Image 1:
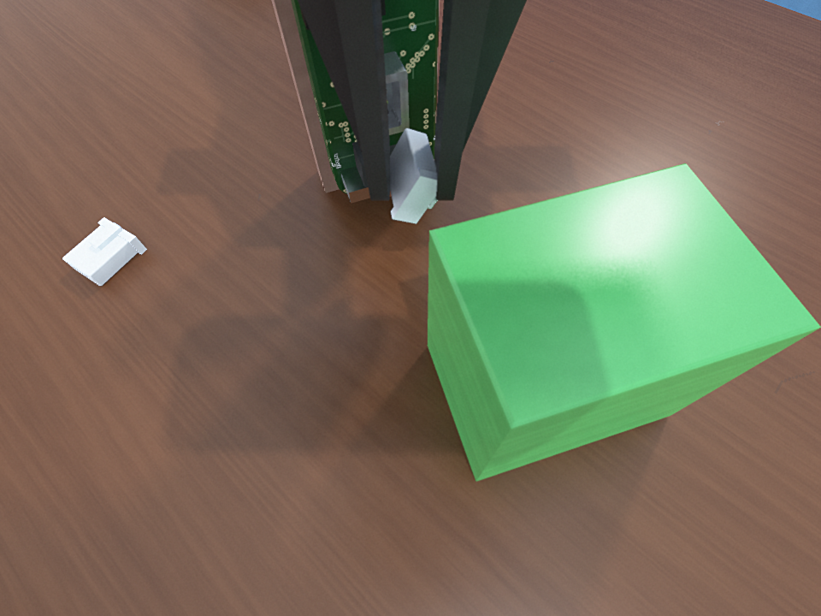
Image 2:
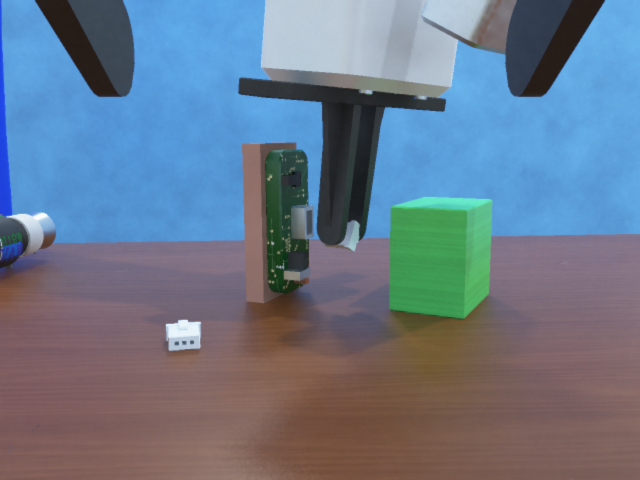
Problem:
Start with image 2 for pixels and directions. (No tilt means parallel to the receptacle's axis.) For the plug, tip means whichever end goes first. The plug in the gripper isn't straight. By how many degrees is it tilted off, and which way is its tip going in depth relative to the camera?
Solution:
9°, tip away from the camera
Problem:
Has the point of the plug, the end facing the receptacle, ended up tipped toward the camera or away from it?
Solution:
Away from it
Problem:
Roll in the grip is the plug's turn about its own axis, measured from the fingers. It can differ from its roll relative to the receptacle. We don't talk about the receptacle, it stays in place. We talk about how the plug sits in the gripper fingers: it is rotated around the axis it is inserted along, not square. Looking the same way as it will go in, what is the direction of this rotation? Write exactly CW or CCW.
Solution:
CW
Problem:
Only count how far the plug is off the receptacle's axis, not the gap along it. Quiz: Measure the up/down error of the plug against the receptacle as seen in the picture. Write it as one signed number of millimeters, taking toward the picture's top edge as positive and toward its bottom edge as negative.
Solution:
-4.4 mm
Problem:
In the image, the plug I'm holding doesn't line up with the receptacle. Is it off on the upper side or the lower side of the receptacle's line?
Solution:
lower
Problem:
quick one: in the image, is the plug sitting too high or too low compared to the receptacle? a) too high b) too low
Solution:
b
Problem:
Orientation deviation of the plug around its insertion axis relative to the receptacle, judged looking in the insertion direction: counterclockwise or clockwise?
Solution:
clockwise
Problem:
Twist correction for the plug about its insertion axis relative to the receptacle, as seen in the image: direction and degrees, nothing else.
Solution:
counterclockwise 29°
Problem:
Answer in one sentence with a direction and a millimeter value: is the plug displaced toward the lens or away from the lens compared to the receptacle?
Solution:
It is displaced 1.3 mm away from the lens.
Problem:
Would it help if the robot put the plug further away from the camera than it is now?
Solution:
No
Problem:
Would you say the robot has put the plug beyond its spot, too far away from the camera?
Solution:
Yes
